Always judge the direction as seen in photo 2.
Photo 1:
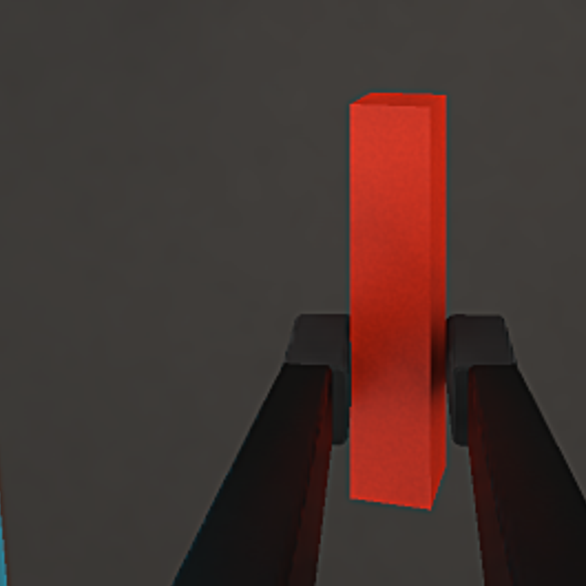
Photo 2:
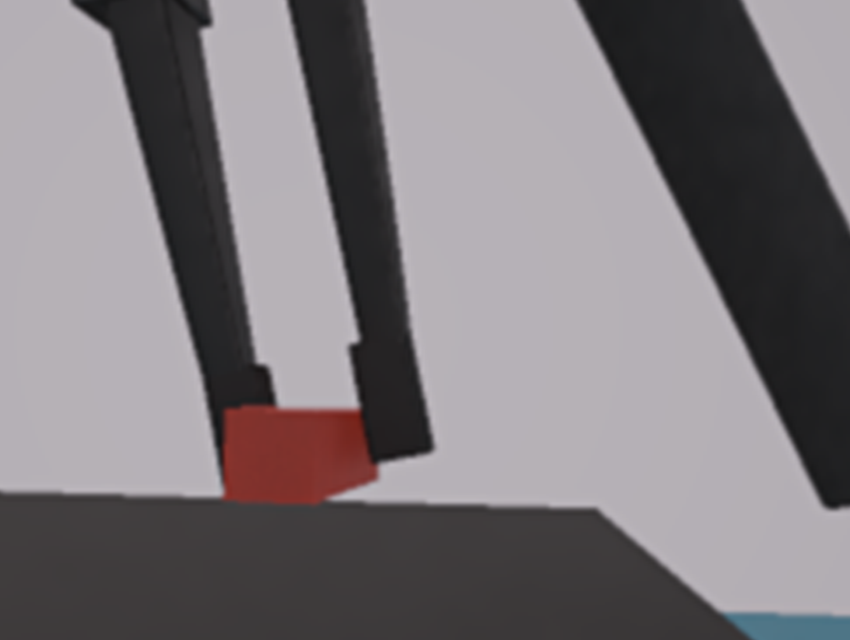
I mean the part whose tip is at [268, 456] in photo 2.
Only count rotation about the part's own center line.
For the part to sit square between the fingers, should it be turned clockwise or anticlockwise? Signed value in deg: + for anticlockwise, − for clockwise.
+13
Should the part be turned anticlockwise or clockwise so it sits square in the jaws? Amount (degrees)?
Anticlockwise, 13 degrees
